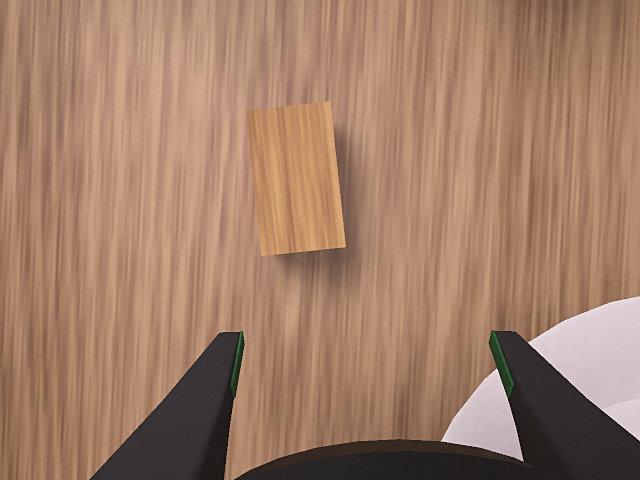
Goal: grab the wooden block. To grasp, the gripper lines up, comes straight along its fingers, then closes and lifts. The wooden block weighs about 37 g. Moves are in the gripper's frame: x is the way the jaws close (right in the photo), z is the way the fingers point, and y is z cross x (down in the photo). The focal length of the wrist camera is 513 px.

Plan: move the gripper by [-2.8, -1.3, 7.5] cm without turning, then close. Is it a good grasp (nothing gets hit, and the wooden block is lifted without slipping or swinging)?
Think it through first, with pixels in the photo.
Open fingertips: [192, 165] and [369, 163]
Their height above the table: 3.7 cm
Way in: clear.
Between the pads: nothing. They close 0.1 cm short of it.
Answer: No
